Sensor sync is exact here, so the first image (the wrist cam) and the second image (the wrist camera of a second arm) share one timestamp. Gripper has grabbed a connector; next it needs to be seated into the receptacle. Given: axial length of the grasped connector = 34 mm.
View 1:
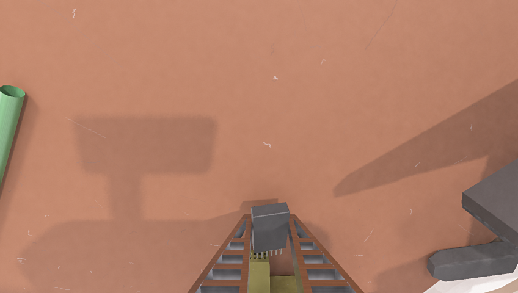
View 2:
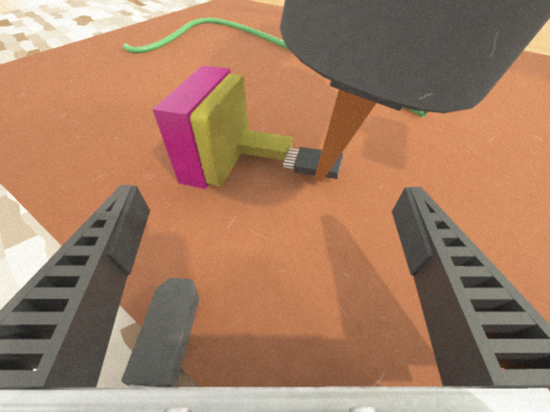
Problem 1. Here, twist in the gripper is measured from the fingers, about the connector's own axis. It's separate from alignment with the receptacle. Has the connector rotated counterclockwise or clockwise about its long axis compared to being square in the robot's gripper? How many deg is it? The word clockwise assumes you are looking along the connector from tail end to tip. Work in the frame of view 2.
Counterclockwise, 10°
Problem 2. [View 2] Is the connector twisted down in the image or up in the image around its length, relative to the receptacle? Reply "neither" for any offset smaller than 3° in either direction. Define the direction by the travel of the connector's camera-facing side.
Down
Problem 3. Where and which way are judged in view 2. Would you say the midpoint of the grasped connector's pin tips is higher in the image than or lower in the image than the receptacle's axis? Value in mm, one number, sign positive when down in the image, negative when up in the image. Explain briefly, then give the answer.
Tip at (286, 157), receptacle at (289, 148)
Gap along the axis ≈ 0.4 mm
Pushed straight in, it lands at (285, 157)
Its miss has a component of 9.5 px down in the image
Scale that way ≈ 1.58 px/mm
Offset = 9.5 / 1.58 = 6.0 mm
Answer: 6.0
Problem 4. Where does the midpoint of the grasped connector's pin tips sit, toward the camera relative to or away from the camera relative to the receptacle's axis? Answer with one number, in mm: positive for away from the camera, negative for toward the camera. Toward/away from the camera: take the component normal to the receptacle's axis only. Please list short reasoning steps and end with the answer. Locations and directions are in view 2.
View 2: tip at (286, 157), receptacle at (289, 148)
View 1: tip at (268, 253), receptacle at (252, 255)
Let g be the gap along the axis, d the offset away from view 2's camera, and s the offset downward in view 2
s ≈ 6.0 mm
In view 2 it looks -0.8 mm out along the axis: 0.98 g + 0.2 d = -0.8
In view 1 it looks 8.4 mm across the axis (right is positive): -0.72 d + 0.69 s = 8.4
Solving: g = 0.4 mm, d = -5.9 mm
Answer: -5.9
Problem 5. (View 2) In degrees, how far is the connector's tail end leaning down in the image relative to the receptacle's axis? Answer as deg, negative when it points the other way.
-1
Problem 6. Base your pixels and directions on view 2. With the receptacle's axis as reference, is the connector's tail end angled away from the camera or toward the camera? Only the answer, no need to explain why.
Toward
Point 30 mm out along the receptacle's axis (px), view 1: (249, 215)
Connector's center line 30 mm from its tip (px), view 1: (270, 215)
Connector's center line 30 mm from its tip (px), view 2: (333, 164)
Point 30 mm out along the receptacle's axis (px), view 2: (335, 156)
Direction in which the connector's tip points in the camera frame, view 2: [-0.94, -0.19, 0.28]
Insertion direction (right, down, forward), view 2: [-0.96, -0.20, 0.21]
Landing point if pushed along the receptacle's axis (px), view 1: (268, 253)
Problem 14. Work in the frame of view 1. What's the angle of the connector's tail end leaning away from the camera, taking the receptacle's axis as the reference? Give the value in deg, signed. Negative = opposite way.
-3
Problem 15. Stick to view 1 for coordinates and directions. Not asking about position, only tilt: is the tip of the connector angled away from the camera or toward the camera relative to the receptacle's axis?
Away
